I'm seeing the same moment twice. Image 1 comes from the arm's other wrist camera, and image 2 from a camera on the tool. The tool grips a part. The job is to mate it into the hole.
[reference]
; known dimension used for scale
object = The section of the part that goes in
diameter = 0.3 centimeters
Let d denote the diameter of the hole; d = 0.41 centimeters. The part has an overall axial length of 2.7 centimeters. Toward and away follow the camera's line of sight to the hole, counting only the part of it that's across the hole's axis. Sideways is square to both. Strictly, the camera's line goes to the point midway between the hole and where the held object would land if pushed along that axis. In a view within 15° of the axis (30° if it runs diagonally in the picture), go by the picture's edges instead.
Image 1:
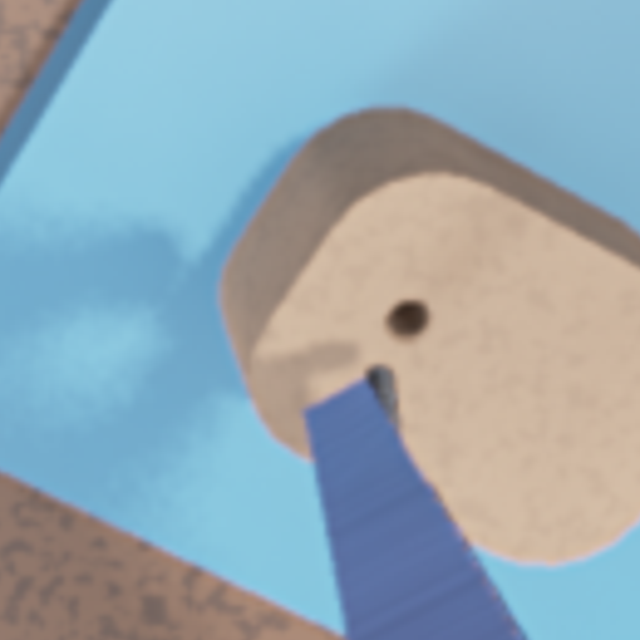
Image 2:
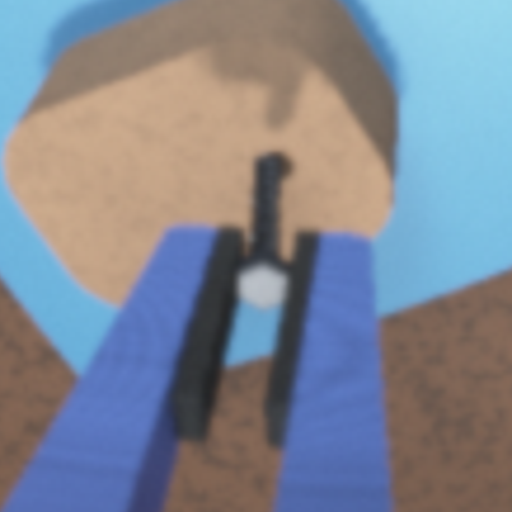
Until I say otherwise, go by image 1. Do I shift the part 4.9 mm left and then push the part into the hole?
No. That move goes the wrong way. Swing the part's tail end 8 degrees right and 7 degrees farther from the camera, pivoting on its tip. Move the part 4.9 mm right. Then push it straight in.
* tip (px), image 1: [378, 377]
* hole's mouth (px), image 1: [409, 320]
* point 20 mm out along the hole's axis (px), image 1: [466, 421]
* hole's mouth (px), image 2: [275, 168]
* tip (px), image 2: [267, 164]
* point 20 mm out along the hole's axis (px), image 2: [250, 271]
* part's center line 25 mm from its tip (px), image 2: [264, 278]
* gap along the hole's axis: 6.7 mm
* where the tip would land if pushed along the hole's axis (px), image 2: [275, 133]
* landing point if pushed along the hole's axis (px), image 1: [363, 345]
